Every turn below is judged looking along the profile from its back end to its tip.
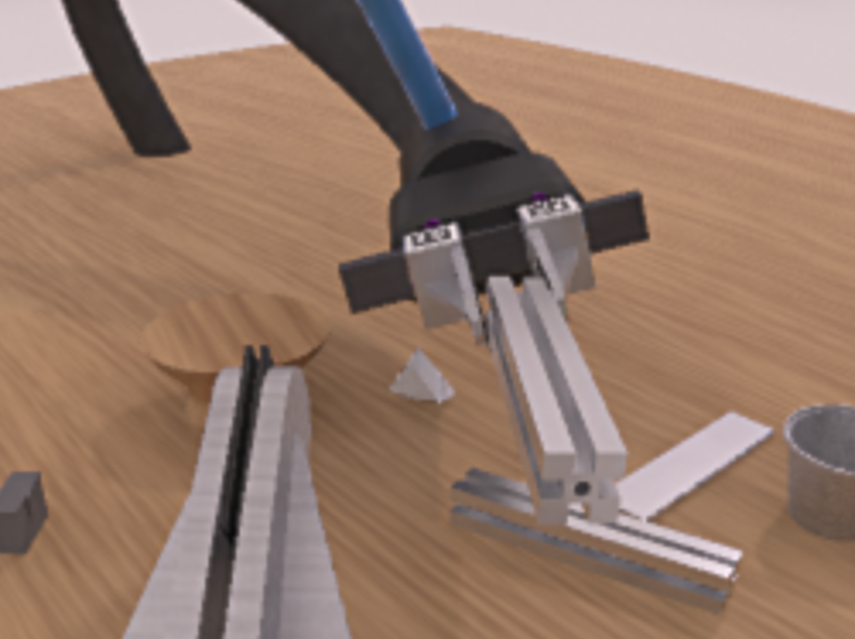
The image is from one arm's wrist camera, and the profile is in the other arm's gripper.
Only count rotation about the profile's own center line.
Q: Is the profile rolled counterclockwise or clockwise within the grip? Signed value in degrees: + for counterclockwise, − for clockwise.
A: 16.5

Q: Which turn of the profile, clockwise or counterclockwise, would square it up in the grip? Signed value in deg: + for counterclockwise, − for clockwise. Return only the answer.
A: -16.5
